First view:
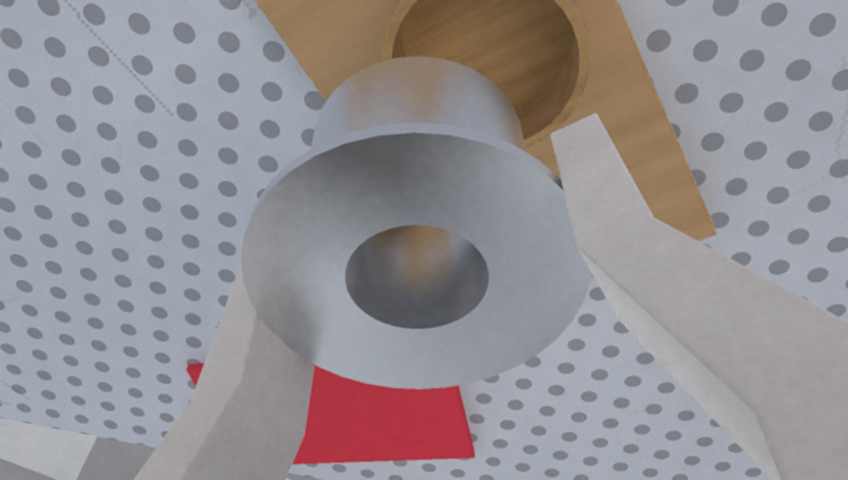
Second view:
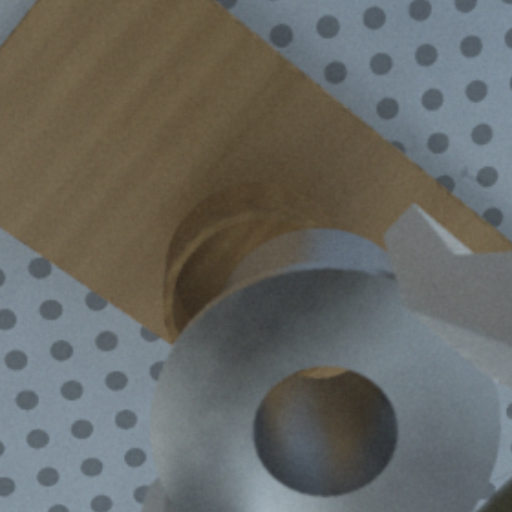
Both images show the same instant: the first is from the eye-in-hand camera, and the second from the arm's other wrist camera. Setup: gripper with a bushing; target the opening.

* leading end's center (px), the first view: [418, 152]
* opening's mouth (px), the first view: [484, 67]
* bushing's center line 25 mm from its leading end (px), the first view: [417, 263]
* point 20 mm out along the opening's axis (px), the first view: [479, 123]
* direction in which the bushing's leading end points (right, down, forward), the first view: [0.00, -0.66, 0.76]
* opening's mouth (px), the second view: [261, 302]
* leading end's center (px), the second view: [318, 325]
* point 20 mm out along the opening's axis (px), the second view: [271, 359]
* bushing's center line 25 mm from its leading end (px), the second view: [324, 417]
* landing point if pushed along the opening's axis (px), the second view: [300, 266]
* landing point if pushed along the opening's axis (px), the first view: [431, 86]
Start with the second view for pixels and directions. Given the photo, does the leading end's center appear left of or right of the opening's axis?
right
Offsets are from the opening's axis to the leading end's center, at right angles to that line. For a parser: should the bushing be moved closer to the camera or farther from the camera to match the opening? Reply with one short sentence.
It should be moved farther from the camera.
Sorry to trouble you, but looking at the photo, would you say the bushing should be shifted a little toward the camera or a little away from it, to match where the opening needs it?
away
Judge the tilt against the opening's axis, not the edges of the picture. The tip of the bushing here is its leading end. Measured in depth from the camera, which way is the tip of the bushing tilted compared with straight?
Away from the camera
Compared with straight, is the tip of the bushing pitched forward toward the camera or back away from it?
The tip is pitched back away from the camera.
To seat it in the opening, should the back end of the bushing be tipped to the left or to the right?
right
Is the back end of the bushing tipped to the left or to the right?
left
